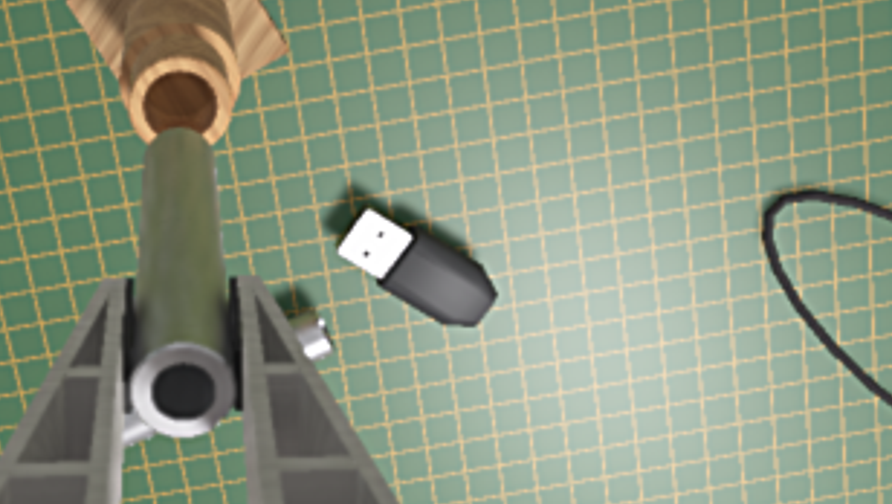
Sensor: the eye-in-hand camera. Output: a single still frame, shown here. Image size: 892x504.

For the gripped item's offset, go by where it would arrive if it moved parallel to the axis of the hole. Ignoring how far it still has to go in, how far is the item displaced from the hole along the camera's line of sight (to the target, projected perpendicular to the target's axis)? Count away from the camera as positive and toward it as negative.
+1.5 mm
